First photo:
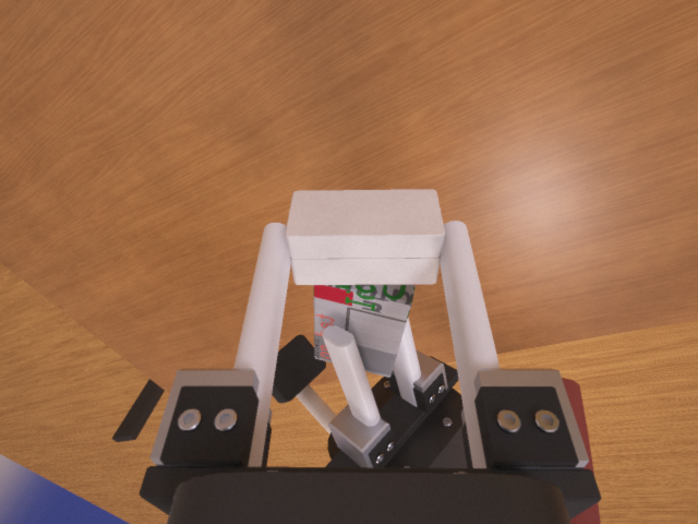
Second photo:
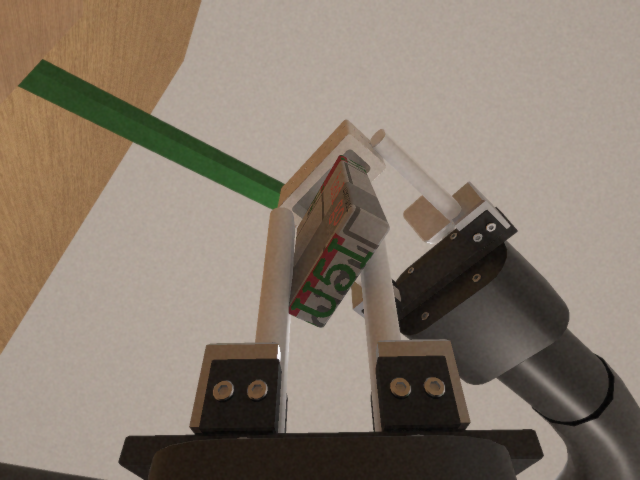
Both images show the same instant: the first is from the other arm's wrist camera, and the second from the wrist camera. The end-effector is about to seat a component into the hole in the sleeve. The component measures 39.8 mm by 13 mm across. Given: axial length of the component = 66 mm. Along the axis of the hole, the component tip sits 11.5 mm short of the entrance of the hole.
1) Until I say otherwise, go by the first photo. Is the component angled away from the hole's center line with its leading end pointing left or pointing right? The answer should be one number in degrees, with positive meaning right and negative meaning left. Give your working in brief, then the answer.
Leading end at [365, 279]
50 mm back along its center line: [356, 341]
If it were straight, that would be at [365, 349]
The difference has a component of 9.0 px left
At about 2.07 px/mm, that's 9.0 / 2.07 = 4.3 mm
Its rear end leans asin(4.3 / 50) = 5° that way, so its leading end points right
Answer: 5
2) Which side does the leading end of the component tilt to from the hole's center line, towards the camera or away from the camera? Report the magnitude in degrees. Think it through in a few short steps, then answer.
Leading end at [365, 279]
50 mm back along its center line: [356, 341]
If it were straight, that would be at [365, 349]
The difference has a component of 6.7 px away from the camera
At about 1.77 px/mm, that's 6.7 / 1.77 = 3.8 mm
Its rear end leans asin(3.8 / 50) = 4° that way, so its leading end points towards the camera
Answer: 4° towards
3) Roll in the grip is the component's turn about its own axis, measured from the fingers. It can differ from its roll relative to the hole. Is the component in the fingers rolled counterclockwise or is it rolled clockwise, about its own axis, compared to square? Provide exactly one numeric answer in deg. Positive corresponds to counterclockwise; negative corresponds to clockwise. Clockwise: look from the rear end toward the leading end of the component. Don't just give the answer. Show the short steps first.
Across its leading end, its midline runs from [319, 269] to [412, 290]
Square in the fingers, that would run from [331, 253] to [401, 309]
So it's rolled about 30° clockwise
Answer: -30
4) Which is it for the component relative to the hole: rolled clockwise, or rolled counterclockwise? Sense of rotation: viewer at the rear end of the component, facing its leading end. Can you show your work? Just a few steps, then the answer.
Across its leading end, its midline runs from [319, 269] to [412, 290]
Matched to the hole, that would run from [317, 277] to [412, 282]
So it's rolled about 13° counterclockwise
Answer: Counterclockwise
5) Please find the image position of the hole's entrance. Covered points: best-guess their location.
[364, 260]
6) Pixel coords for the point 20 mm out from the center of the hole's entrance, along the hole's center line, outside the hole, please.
[365, 294]
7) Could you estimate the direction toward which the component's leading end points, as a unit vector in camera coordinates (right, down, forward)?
[0.06, -0.65, -0.76]
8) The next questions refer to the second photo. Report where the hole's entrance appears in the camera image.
[330, 189]
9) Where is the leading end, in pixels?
[329, 199]
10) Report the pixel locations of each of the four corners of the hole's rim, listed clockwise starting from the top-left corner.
[349, 147], [372, 168], [312, 226], [290, 209]
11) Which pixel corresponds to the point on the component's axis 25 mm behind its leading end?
[331, 220]
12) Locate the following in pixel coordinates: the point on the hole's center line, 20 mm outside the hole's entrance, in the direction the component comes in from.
[331, 208]
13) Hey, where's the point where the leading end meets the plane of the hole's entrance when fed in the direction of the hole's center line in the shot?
[329, 188]
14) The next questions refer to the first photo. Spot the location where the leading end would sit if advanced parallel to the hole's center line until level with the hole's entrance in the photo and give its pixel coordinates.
[365, 259]
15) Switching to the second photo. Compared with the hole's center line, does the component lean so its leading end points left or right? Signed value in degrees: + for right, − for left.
-1
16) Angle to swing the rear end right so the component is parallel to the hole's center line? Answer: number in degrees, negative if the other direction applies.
-1
